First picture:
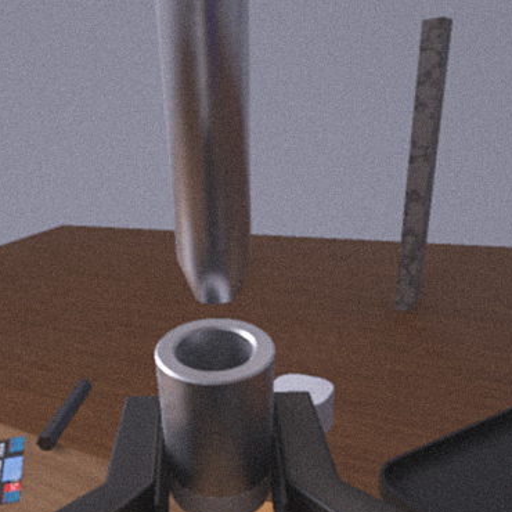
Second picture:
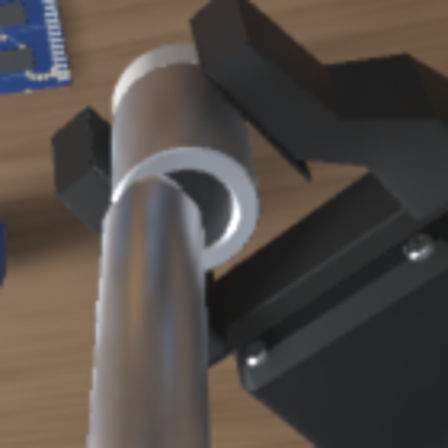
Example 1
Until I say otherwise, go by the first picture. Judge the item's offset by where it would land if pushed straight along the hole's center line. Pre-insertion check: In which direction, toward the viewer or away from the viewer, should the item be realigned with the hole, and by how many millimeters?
Toward the viewer, 8 mm

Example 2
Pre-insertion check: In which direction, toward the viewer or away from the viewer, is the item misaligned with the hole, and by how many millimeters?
Away from the viewer, 8 mm

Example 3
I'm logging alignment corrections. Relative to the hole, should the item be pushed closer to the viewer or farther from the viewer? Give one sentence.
It should be pushed closer to the viewer.

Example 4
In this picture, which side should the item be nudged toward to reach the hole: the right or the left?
It should be nudged toward the left.

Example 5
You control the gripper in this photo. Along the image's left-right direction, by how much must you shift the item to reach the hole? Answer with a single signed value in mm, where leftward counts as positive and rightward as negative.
+1 mm

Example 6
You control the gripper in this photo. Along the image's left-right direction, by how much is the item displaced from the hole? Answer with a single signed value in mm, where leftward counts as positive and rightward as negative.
-1 mm
